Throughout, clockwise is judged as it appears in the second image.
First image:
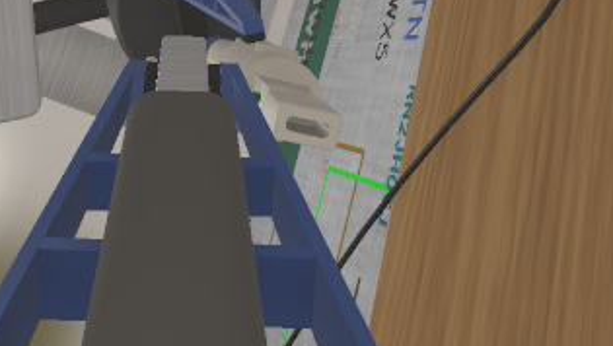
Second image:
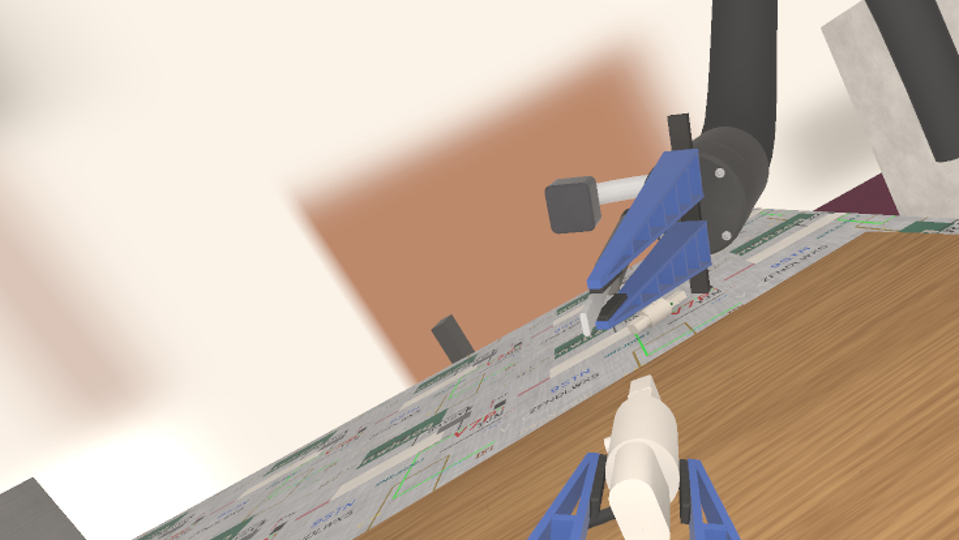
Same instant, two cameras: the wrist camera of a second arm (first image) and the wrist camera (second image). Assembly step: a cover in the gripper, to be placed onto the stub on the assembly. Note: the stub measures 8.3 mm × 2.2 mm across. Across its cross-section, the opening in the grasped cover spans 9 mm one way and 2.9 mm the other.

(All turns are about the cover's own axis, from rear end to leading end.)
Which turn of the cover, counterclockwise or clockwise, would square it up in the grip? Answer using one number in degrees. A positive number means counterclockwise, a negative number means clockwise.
-24.1
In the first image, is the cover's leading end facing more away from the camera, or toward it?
Toward
